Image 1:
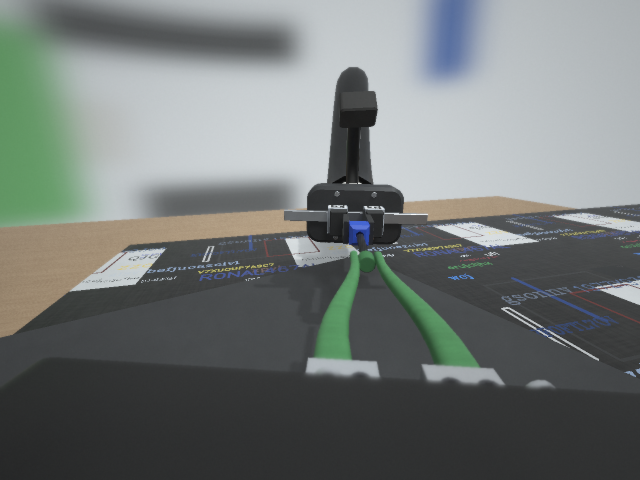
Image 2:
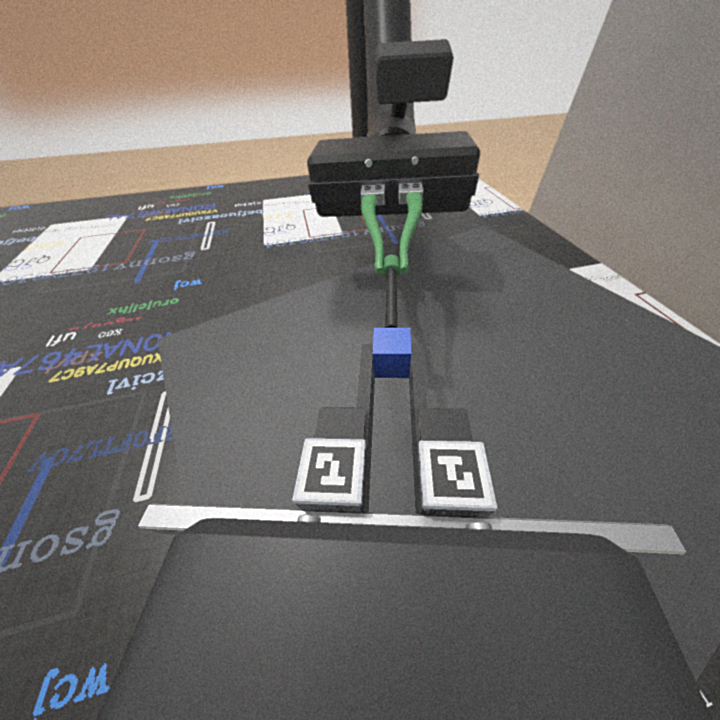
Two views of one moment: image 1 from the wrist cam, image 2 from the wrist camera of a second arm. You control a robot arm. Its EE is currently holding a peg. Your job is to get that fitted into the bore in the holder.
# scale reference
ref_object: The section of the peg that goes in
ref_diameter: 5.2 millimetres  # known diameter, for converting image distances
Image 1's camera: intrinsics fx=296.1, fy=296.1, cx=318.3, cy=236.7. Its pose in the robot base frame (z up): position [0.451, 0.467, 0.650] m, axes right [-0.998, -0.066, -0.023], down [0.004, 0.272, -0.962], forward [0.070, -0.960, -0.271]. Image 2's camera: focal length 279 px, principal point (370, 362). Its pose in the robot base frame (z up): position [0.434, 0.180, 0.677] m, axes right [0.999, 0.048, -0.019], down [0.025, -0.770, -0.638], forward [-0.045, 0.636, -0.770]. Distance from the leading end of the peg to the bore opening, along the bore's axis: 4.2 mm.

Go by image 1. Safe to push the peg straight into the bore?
Yes. It's lined up and straight, so slide it straight in.
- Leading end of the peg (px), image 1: (360, 237)
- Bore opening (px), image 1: (359, 235)
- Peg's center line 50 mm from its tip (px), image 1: (366, 262)
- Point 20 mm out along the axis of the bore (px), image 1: (361, 244)
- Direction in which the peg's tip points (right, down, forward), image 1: [0.07, -0.27, 0.96]
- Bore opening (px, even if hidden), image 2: (391, 336)
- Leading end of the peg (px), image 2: (391, 329)
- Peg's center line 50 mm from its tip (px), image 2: (391, 265)
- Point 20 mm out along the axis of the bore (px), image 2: (391, 305)
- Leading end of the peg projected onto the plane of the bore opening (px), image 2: (391, 336)
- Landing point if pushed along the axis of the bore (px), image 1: (359, 235)
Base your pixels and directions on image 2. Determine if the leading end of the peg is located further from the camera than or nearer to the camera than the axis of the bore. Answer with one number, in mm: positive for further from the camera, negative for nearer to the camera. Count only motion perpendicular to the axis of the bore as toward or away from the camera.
-0.1
